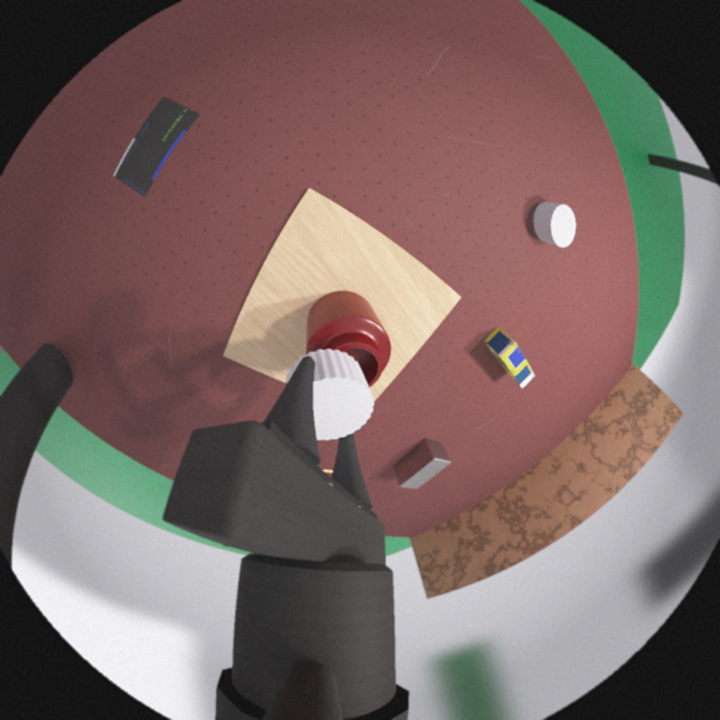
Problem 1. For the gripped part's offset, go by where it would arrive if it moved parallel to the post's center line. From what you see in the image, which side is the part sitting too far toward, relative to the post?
The left

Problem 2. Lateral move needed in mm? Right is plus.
19.9 mm

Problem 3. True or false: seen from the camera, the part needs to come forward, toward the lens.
False

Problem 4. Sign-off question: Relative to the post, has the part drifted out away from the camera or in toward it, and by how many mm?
In toward the camera, 2.7 mm

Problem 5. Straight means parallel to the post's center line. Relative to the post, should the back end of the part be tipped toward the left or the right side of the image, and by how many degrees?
Toward the left side, 5 degrees

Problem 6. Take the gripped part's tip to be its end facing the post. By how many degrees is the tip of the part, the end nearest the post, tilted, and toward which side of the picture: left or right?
5° to the left

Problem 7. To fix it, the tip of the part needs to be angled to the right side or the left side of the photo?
It needs to be angled to the right side.
